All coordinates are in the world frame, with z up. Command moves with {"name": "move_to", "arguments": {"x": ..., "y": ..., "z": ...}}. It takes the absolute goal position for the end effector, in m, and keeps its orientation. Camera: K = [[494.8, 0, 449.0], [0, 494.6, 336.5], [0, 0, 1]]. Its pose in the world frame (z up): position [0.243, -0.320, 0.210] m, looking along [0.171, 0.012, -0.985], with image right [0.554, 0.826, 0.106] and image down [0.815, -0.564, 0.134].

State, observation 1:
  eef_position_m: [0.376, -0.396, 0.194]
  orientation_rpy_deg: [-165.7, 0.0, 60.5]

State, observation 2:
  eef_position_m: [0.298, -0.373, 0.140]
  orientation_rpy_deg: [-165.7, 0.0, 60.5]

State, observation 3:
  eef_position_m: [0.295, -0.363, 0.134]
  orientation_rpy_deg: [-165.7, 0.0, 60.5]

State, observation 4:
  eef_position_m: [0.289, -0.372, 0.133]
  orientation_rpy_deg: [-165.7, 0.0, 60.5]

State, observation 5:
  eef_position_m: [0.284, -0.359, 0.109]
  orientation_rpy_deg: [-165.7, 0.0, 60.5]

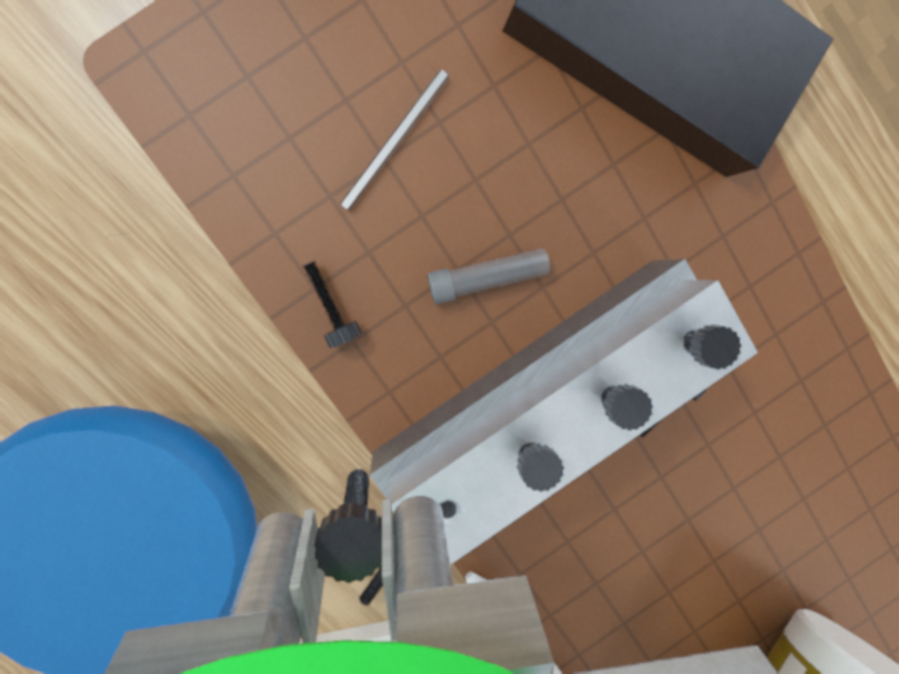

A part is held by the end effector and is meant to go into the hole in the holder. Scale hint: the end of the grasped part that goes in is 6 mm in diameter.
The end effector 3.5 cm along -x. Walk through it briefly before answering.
Now at [0.284, -0.359, 0.109]
Move by [-0.035, 0.000, 0.000]
x: 0.284 - 0.035 = 0.249
y: -0.359 + 0.000 = -0.359
z: 0.109 + 0.000 = 0.109
Answer: {"name": "move_to", "arguments": {"x": 0.249, "y": -0.359, "z": 0.109}}
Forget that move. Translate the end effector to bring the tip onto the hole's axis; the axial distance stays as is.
{"name": "move_to", "arguments": {"x": 0.323, "y": -0.352, "z": 0.109}}
